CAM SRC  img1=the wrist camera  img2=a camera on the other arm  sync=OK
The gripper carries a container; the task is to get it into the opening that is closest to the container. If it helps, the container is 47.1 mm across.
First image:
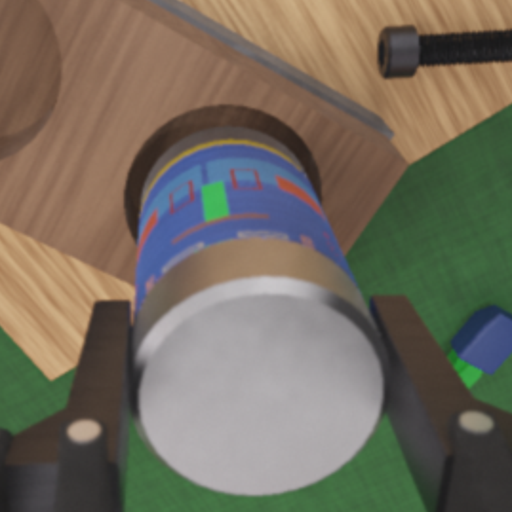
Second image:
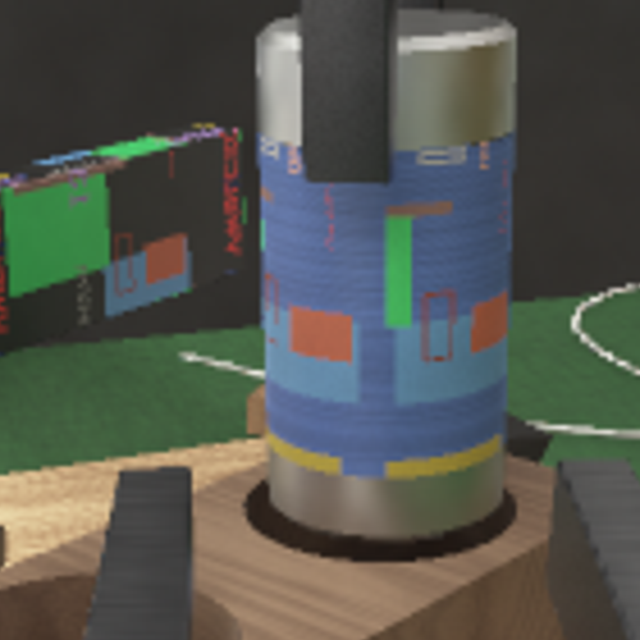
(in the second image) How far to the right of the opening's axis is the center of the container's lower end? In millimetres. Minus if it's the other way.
+1.2
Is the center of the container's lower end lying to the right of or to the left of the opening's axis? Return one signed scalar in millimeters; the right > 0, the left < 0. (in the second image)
+1.2
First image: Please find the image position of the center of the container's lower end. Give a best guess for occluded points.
(226, 207)
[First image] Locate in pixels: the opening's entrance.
(223, 202)
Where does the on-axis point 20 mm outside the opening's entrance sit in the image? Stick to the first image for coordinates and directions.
(228, 231)
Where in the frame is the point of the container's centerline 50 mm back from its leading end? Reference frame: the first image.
(241, 290)
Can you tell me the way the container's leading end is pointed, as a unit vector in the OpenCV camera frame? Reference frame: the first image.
[-0.03, -0.46, 0.89]
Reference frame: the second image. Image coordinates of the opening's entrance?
(379, 504)
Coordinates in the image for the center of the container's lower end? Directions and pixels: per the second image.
(385, 498)
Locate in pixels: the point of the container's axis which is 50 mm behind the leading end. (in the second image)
(385, 255)
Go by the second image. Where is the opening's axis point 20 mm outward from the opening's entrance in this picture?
(380, 411)
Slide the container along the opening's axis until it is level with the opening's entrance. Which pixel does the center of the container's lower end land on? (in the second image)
(385, 503)
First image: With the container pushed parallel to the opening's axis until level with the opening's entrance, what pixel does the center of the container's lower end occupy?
(225, 205)
